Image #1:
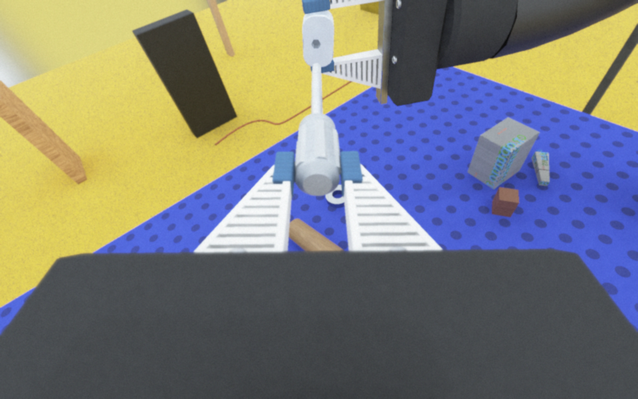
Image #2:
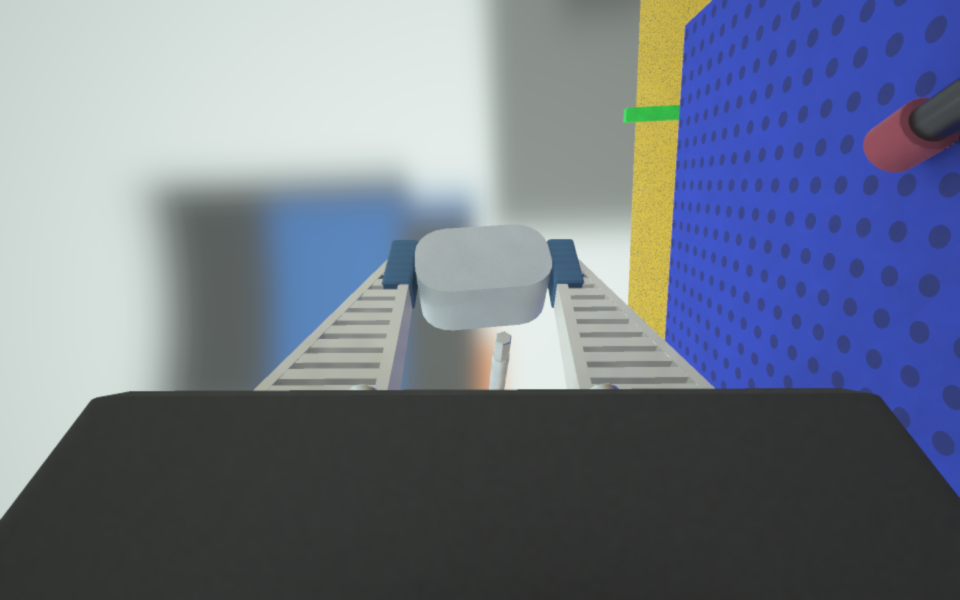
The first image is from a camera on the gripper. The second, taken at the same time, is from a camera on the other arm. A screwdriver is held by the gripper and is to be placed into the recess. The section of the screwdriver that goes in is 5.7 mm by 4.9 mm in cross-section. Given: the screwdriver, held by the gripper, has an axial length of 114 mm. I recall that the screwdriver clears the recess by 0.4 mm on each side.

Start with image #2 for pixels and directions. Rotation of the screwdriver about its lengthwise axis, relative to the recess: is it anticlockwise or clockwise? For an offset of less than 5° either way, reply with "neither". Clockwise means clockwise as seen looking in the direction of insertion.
Anticlockwise

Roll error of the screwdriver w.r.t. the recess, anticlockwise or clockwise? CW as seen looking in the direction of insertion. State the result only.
Anticlockwise

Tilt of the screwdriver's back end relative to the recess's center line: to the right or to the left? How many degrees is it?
1° left

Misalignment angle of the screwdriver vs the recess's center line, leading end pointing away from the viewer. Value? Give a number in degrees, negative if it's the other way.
1
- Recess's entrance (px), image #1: (316, 44)
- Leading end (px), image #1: (316, 67)
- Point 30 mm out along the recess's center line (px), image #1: (315, 61)
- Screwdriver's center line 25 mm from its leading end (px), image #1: (316, 83)
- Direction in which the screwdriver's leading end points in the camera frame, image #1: [-0.01, -0.70, 0.72]
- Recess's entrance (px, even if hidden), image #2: (484, 292)
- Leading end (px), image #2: (503, 337)
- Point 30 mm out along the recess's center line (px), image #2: (483, 351)
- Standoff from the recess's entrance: 22 mm
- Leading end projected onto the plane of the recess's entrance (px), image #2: (507, 292)
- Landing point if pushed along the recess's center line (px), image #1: (316, 53)

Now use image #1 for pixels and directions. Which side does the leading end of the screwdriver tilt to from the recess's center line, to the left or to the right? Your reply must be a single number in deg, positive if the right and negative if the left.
-1
